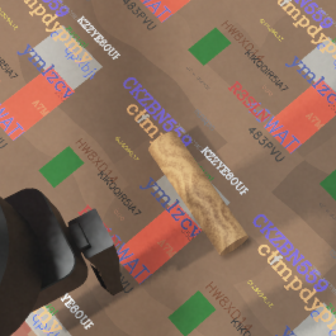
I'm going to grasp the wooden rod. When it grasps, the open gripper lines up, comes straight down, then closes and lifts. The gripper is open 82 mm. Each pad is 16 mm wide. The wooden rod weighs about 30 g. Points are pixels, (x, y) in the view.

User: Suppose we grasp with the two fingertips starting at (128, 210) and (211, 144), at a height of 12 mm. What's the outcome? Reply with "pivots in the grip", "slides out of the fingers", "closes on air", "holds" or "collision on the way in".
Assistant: holds
